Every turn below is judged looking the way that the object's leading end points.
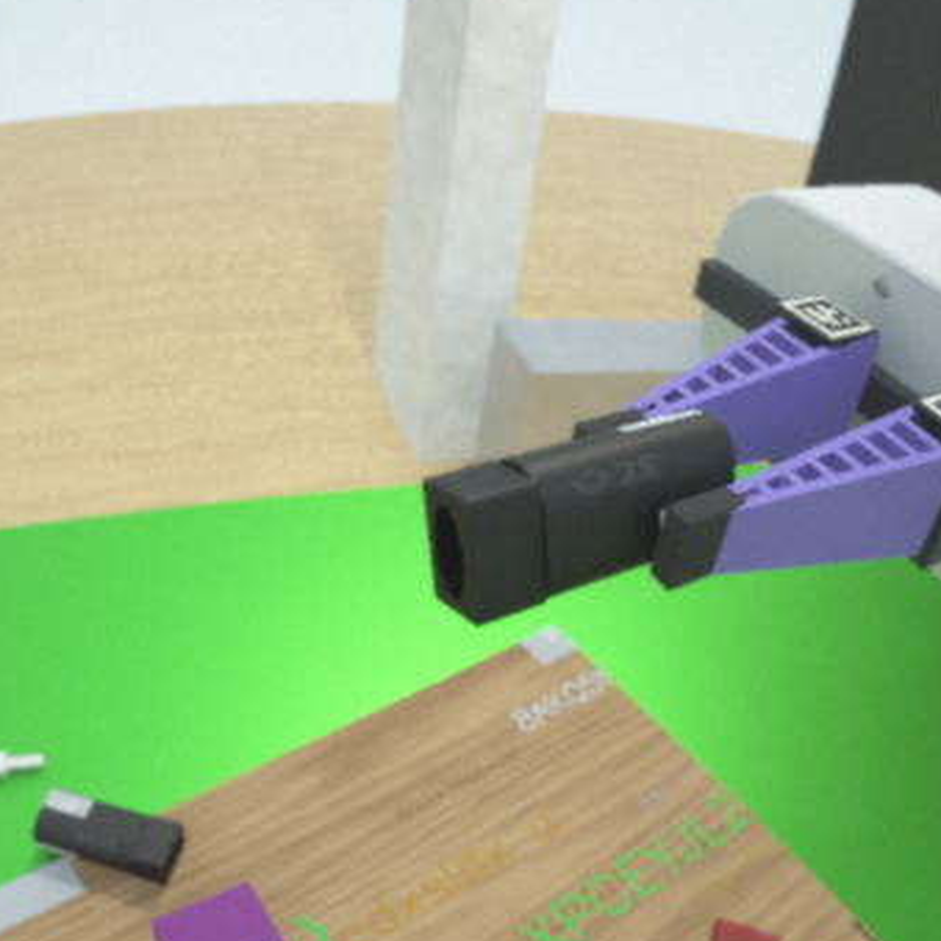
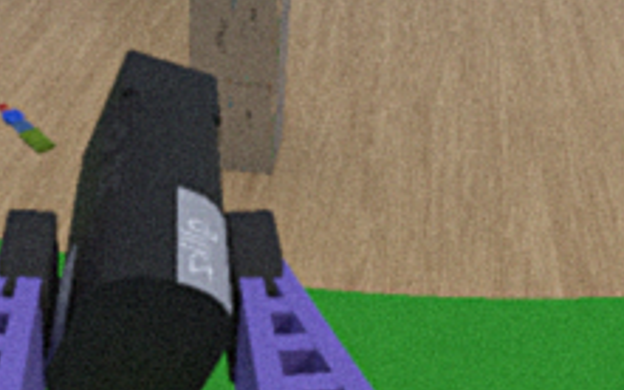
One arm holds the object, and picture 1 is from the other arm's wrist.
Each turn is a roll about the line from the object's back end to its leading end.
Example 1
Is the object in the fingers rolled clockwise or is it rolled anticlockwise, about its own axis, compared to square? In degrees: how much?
Clockwise, 20°
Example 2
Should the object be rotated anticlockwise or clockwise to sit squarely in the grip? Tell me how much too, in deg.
Anticlockwise, 20°
